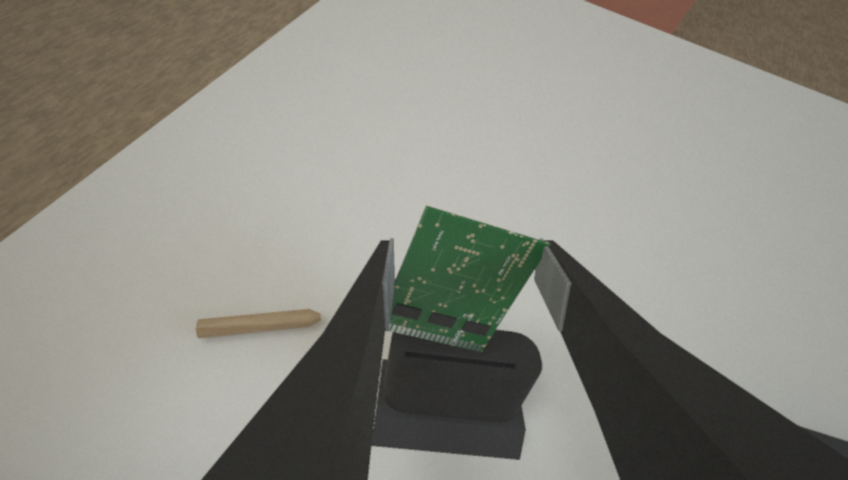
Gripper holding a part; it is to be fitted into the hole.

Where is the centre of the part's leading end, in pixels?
(430, 339)
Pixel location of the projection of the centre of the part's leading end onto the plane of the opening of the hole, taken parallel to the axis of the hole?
(427, 348)
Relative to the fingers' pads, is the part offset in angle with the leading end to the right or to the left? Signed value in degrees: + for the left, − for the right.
20
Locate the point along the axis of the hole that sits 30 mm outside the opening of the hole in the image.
(478, 310)
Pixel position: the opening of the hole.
(460, 359)
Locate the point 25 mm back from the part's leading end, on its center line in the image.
(453, 294)
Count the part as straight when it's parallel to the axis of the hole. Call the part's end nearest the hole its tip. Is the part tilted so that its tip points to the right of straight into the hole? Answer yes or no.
no
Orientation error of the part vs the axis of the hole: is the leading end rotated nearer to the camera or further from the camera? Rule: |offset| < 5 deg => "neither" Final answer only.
Nearer
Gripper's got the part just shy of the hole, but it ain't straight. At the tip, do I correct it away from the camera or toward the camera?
Away
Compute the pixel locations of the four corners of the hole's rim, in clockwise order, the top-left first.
(405, 350), (514, 362), (515, 368), (404, 355)
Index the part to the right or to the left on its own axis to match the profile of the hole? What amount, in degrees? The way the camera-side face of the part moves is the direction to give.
2 deg left
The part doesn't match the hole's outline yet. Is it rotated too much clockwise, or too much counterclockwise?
It's rotated too much counterclockwise.
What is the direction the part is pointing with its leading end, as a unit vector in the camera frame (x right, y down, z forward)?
[-0.34, 0.78, 0.52]
